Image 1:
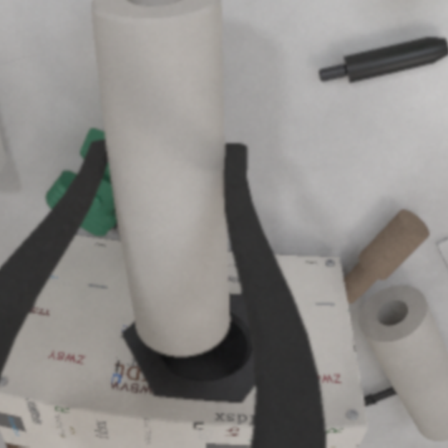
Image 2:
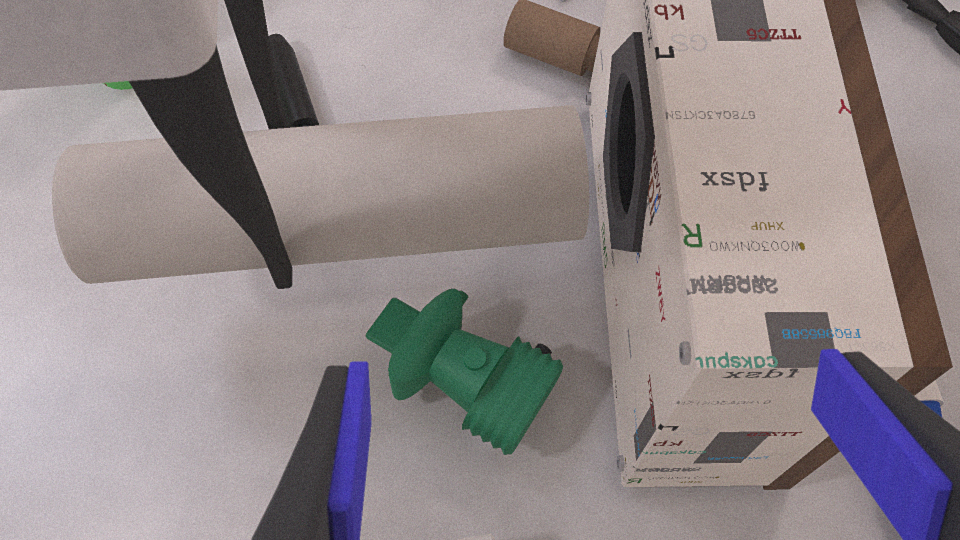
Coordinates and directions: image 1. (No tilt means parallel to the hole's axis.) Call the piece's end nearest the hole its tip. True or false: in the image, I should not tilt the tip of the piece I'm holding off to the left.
False
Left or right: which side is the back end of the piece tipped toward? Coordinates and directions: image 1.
Left
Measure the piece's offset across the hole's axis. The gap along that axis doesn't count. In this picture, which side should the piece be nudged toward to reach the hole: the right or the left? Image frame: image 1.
It should be nudged toward the right.
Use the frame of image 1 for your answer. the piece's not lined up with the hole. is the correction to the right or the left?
to the right
